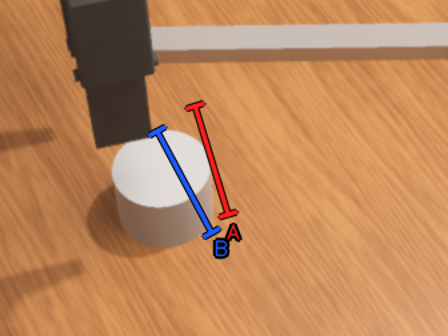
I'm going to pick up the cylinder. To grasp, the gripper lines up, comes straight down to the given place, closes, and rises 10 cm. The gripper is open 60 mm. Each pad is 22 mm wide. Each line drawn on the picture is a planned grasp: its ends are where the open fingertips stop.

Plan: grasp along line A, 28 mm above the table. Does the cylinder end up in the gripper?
No
